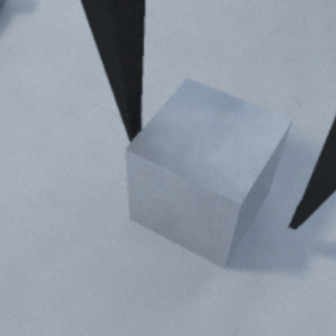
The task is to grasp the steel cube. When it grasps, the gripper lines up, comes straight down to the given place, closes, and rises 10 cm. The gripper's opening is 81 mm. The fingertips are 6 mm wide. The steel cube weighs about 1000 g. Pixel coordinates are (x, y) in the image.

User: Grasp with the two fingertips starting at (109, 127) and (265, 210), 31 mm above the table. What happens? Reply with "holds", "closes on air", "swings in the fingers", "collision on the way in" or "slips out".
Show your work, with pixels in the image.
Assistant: Way in: clear.
The fingers overlap it by 19 mm from their tips.
Width at the pads: 50 mm
Once gripped, the pads press on it head-on.
Weight: about 1000 g
Center of mass: (205, 172), 7 mm horizontally from the middle of where it's gripped
The pads can hold that.
Answer: holds
